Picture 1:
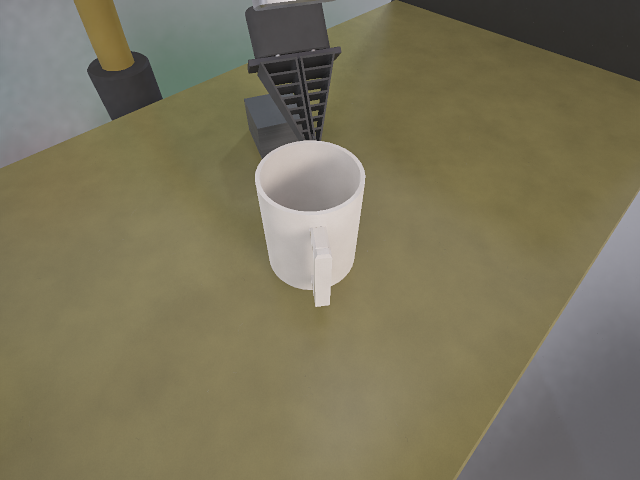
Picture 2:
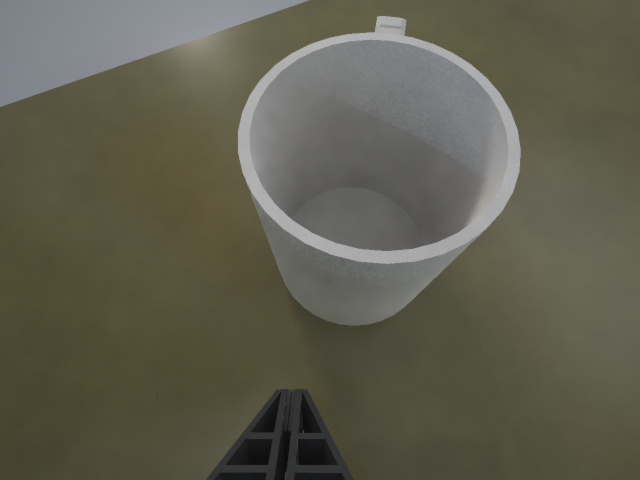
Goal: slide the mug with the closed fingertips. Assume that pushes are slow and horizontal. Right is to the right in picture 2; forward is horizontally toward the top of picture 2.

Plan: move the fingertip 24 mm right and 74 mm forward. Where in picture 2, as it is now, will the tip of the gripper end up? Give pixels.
(356, 209)

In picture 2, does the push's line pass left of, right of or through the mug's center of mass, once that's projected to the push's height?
Through it

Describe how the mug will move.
It slides along with almost no turn.

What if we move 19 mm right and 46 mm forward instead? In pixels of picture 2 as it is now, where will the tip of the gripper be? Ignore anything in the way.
(346, 276)

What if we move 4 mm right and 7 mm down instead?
(304, 407)
